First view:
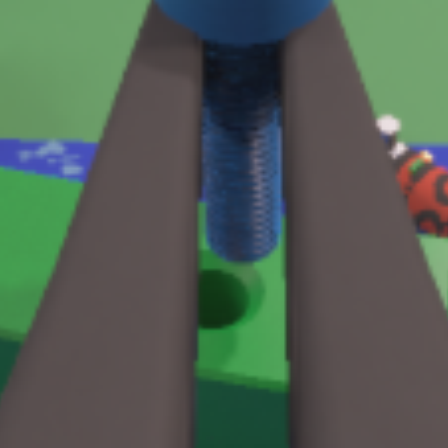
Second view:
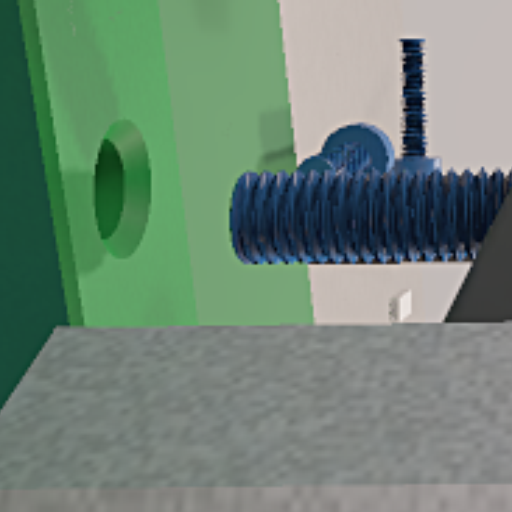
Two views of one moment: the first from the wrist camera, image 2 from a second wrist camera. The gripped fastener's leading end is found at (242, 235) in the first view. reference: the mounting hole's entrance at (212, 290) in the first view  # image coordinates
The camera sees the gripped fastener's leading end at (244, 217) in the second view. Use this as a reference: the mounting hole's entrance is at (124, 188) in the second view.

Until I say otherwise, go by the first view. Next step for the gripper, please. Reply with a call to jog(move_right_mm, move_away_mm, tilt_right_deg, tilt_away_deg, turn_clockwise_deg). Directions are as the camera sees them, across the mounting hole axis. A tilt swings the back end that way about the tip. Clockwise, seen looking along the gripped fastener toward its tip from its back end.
jog(-4.0, -0.6, 1, 1, 0)
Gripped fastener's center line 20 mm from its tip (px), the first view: (243, 131)
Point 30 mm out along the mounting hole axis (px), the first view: (211, 141)
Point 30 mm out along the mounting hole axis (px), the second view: (420, 186)
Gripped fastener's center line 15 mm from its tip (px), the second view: (389, 215)
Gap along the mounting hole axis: 11.4 mm
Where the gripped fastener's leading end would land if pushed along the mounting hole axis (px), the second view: (134, 218)
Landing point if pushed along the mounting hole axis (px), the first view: (241, 287)
